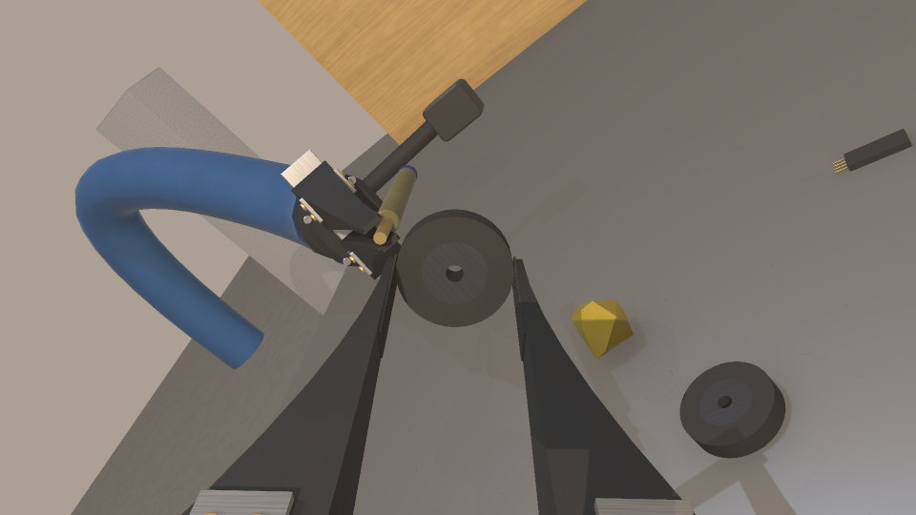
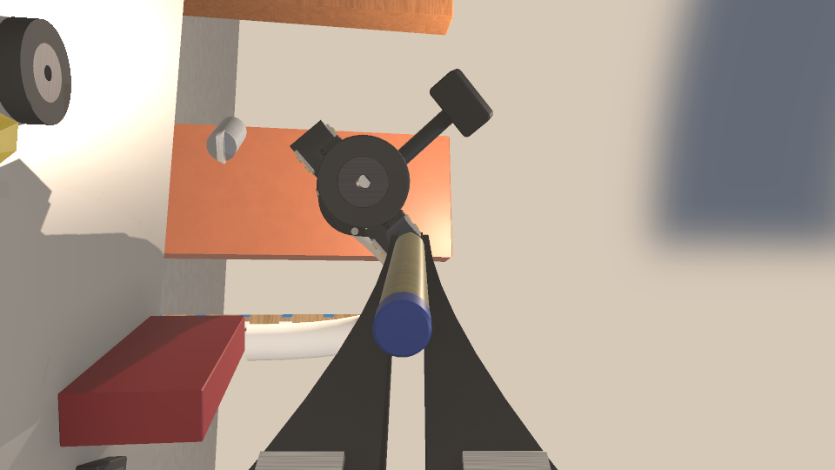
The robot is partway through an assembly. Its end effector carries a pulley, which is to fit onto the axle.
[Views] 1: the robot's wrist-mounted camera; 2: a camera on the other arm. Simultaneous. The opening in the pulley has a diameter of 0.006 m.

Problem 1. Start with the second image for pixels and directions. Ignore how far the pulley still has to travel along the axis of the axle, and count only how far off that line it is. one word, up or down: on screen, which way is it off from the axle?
up
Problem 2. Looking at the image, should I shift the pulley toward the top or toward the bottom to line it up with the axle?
Shift it toward the bottom of the image.
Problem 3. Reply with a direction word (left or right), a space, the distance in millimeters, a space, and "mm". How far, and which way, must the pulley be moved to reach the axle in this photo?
right 20.5 mm
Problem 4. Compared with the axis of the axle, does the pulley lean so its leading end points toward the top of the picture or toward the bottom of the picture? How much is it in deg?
0°
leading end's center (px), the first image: (455, 263)
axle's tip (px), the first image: (379, 238)
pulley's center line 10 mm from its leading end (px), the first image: (454, 273)
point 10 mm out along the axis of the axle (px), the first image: (376, 246)
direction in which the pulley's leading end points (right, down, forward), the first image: [0.01, -0.33, 0.94]
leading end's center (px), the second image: (363, 182)
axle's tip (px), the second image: (410, 238)
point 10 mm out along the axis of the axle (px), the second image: (410, 235)
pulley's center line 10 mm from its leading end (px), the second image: (365, 181)
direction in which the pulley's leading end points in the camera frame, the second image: [0.00, 0.14, -0.99]
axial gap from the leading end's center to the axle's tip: 22.2 mm
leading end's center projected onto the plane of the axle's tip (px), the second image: (357, 184)
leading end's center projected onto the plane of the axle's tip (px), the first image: (456, 243)
